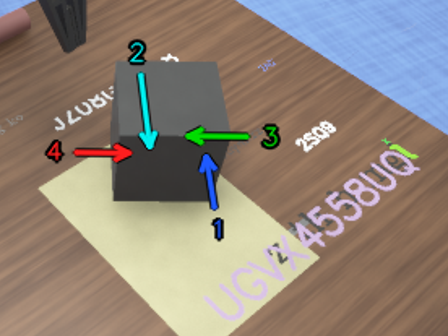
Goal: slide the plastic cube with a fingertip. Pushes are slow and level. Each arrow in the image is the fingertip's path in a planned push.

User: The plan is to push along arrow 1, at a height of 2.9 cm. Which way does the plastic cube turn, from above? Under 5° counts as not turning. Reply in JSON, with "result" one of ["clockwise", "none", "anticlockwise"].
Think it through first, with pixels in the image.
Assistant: The push goes from (214, 207) to (206, 156).
In the image, it goes mostly up.
The center of mass is at (163, 132).
The push's line passes right of the center of mass.
Pushing up, right of the center of mass, turns it counterclockwise.
Answer: {"result": "anticlockwise"}
